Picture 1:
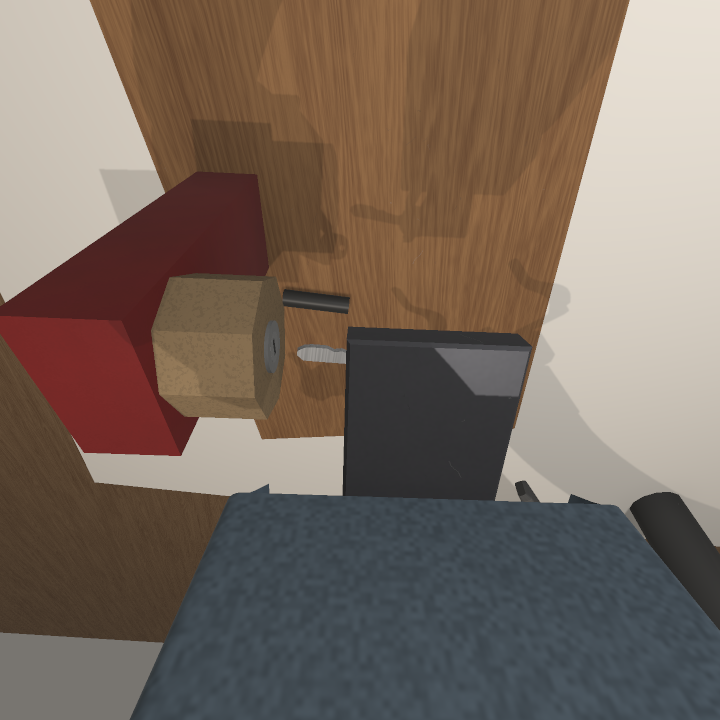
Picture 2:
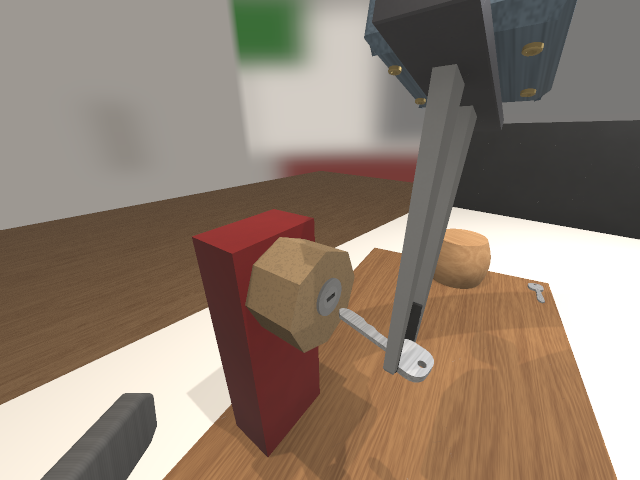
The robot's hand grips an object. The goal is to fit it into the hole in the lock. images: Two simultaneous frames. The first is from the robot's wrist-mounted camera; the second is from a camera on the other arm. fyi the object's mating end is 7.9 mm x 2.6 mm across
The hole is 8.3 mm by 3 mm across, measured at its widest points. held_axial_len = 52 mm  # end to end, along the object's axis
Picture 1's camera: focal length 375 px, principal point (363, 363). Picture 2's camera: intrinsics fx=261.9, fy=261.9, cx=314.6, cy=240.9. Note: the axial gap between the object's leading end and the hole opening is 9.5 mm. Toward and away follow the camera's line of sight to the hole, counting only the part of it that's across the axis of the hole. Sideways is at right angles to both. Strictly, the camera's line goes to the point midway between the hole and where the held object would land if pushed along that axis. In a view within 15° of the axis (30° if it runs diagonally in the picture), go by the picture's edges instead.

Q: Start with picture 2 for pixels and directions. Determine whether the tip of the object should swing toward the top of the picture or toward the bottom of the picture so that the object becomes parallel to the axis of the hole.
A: Down
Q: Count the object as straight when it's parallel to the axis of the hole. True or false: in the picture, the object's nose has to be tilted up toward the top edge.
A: False
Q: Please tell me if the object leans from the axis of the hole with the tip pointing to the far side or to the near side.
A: Far side
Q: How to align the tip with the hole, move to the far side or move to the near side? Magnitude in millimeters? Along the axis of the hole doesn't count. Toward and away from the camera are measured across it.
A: 1.2 mm to the far side
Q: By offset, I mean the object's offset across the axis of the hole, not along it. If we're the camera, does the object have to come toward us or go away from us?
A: away from us
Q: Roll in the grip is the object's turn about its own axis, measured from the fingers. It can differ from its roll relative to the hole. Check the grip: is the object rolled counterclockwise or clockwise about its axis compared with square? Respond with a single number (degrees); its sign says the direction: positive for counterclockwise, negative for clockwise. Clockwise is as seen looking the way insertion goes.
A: 14
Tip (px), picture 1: (297, 351)
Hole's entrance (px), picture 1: (274, 346)
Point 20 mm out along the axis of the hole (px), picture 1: (319, 348)
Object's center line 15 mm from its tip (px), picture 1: (330, 354)
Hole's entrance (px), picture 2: (330, 297)
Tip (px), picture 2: (340, 310)
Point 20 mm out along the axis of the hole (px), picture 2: (360, 310)
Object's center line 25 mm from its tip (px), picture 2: (377, 336)
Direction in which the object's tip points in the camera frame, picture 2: [-0.69, -0.36, 0.62]
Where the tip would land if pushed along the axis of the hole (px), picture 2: (326, 304)
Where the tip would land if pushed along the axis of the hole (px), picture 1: (276, 350)
